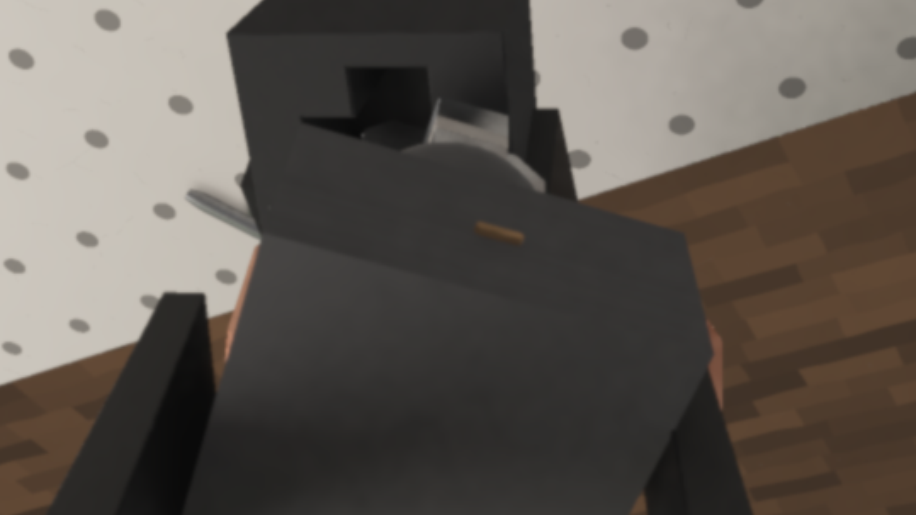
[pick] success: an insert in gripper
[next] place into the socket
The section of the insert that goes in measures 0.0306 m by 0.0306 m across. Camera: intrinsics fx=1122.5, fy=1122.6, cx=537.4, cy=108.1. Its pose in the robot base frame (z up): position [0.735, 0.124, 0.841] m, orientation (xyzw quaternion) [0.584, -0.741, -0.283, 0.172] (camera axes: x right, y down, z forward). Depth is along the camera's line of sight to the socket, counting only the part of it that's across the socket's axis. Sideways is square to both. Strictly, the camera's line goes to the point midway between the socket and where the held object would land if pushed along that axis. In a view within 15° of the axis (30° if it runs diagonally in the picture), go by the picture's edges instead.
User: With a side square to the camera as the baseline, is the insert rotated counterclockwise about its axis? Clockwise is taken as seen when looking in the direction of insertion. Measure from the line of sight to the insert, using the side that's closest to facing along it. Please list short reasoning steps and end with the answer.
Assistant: Across its tip, its midline runs from [386, 140] to [508, 175]
Square to the camera, that would run from [384, 151] to [511, 163]
So it's rolled about 12° clockwise
Answer: no
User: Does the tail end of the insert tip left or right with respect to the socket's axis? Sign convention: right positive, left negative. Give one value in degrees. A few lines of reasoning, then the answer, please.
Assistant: Tip at [448, 157]
50 mm back along its center line: [429, 345]
If it were straight, that would be at [369, 330]
The difference has a component of 60.6 px right
At about 7.54 px/mm, that's 60.6 / 7.54 = 8.0 mm
Its tail end leans asin(8.0 / 50) = 9° that way, so its tip points left
Answer: 9
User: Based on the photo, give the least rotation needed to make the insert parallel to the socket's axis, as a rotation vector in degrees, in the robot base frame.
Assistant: [-8, 5, 2]
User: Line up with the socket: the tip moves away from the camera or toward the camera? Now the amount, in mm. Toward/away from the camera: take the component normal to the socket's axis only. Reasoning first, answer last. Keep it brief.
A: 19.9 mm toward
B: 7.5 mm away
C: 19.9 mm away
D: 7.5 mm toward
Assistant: Tip at [448, 157], socket at [397, 154]
Gap along the axis ≈ 6.2 mm
Pushed straight in, it lands at [455, 141]
Its miss has a component of 36.5 px toward the camera
Scale that way ≈ 4.87 px/mm
Offset = 36.5 / 4.87 = 7.5 mm
Answer: B
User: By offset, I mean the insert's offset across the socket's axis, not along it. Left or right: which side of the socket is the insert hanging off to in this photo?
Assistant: right
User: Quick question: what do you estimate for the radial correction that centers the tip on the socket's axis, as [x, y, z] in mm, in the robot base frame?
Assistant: [-0.6, 11.1, 0.1]
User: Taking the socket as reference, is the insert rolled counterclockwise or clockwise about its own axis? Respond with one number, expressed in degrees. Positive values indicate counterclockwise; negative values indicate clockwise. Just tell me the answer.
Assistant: -23
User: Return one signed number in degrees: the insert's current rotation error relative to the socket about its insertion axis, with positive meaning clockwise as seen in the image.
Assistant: 23
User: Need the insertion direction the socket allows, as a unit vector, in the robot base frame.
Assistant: [-0.24, 0.00, -0.97]
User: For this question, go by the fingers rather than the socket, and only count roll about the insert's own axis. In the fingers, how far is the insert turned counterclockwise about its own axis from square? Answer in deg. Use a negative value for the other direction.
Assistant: -17
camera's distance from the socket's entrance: 20.3 cm
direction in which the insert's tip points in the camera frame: [-0.02, -0.46, 0.89]
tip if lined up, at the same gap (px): [389, 170]
